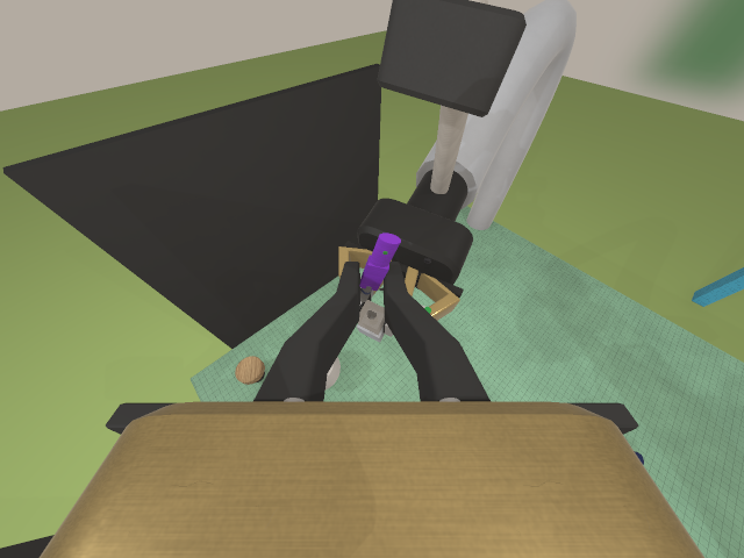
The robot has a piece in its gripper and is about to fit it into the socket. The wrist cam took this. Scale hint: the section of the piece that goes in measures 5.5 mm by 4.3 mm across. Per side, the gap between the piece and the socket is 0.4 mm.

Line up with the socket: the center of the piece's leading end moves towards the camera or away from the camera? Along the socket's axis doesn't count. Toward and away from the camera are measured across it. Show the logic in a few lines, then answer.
Tip at (362, 297), socket at (371, 314)
Gap along the axis ≈ 24.5 mm
Pushed straight in, it lands at (366, 310)
Its miss has a component of 5.5 px away from the camera
Scale that way ≈ 1.53 px/mm
Offset = 5.5 / 1.53 = 3.6 mm
Answer: towards
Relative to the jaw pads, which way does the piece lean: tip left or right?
left
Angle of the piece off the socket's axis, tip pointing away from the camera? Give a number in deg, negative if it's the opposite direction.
0
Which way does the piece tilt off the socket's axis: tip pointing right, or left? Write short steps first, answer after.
Tip at (362, 297)
50 mm back along its center line: (387, 244)
If it were straight, that would be at (348, 253)
The difference has a component of 40.1 px right
At about 2.75 px/mm, that's 40.1 / 2.75 = 14.6 mm
Its back end leans asin(14.6 / 50) = 17° that way, so its tip points left
Answer: left
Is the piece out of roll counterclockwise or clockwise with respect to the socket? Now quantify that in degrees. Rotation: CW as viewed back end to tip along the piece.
Unclear from this view: somewhere between 7° clockwise and 26° counterclockwise. I'd look again from closer, or from another side.
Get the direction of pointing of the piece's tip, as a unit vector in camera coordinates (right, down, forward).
[-0.21, 0.46, 0.86]
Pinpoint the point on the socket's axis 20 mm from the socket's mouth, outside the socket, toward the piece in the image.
(369, 305)
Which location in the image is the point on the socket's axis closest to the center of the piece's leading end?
(368, 302)
